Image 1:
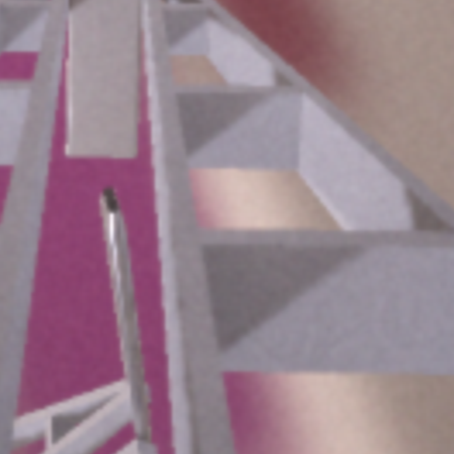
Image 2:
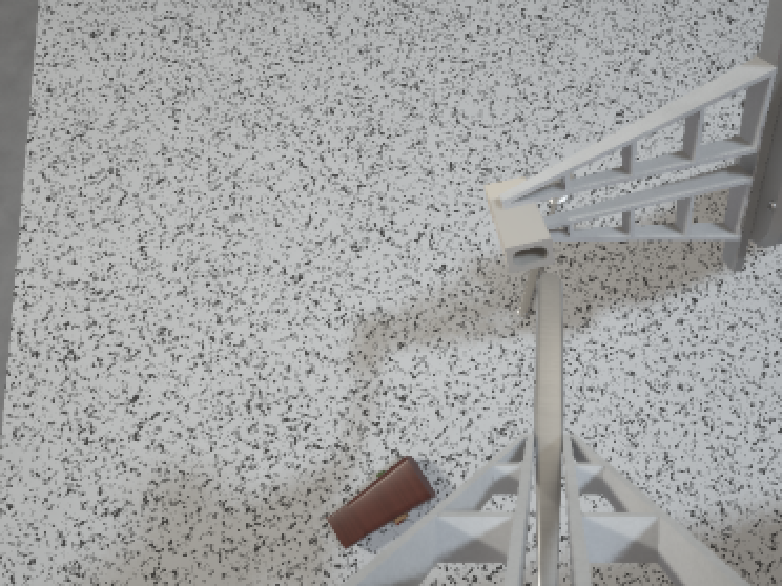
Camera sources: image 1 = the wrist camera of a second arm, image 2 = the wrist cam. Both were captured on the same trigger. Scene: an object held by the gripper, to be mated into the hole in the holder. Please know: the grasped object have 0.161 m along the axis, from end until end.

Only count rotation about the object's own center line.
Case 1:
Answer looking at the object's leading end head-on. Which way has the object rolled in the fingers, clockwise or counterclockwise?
Counterclockwise
